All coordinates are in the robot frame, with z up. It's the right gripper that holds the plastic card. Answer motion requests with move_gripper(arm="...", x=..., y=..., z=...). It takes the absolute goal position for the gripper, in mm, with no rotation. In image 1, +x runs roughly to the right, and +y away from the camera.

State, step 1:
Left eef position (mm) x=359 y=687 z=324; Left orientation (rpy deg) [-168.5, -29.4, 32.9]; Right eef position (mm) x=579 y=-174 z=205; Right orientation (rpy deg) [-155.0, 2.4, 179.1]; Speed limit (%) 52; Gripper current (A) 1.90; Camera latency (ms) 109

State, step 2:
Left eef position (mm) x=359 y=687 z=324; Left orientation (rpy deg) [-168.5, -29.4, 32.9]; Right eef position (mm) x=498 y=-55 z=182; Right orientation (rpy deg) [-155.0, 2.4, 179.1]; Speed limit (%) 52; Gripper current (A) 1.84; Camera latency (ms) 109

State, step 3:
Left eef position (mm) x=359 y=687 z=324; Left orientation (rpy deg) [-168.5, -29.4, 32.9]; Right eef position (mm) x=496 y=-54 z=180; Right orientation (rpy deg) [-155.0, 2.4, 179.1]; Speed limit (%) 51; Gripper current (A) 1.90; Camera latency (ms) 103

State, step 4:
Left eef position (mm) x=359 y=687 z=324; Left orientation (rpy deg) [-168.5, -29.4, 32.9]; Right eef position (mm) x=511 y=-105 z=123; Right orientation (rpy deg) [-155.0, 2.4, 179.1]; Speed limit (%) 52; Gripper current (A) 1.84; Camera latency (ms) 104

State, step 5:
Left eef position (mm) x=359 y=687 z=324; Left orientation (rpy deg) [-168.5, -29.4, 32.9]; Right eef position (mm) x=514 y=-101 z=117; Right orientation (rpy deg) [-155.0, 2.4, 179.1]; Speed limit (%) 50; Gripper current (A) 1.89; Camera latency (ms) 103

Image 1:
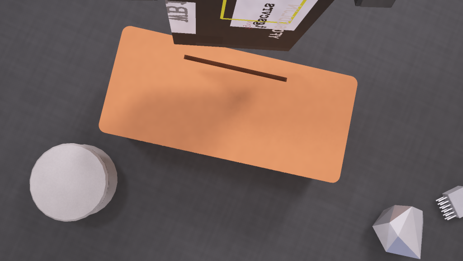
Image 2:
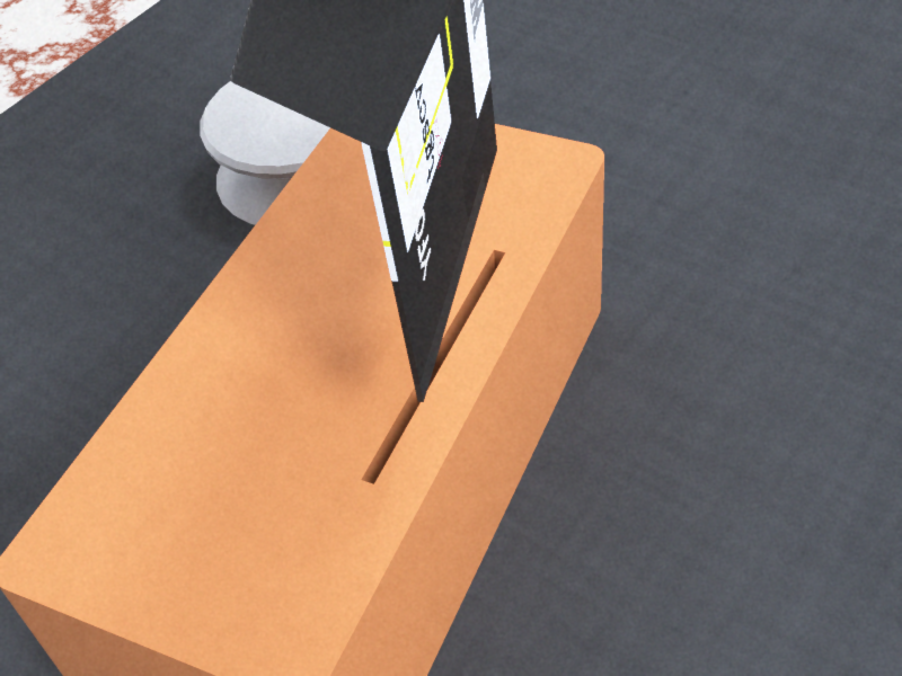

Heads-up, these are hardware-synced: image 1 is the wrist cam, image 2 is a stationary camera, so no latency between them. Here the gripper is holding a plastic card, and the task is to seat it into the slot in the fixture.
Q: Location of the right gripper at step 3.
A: x=496 y=-54 z=180

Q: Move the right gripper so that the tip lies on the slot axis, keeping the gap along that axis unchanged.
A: move_gripper(arm="right", x=517, y=-106, z=117)

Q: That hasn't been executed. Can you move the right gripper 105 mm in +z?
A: move_gripper(arm="right", x=514, y=-101, z=222)
